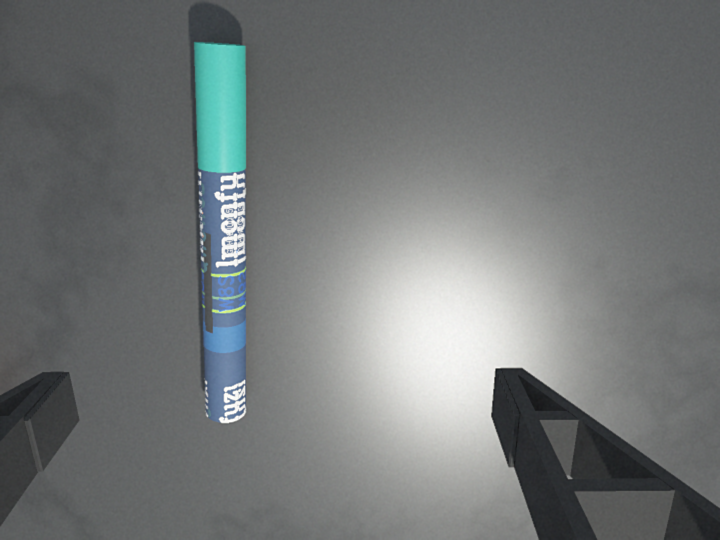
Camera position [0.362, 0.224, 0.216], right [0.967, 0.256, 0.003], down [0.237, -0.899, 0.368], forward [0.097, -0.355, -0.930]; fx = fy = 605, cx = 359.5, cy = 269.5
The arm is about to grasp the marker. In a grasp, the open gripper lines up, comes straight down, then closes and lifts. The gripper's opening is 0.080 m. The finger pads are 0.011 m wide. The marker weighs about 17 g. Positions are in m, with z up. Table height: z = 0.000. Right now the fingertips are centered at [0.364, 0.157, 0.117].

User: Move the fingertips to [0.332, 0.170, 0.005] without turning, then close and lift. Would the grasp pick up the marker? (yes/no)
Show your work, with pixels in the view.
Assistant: Open fingertips: [124, 166] and [352, 164]
Their height above the table: 0.005 m
Way in: clear.
The fingers overlap it by 0.011 m from their tips.
Width at the pads: 0.016 m
Once gripped, the pads press on it head-on.
Weight: about 17 g
Center of mass: [223, 247], 0.030 m horizontally from the middle of where it's gripped
The pads can hold that.
Answer: yes
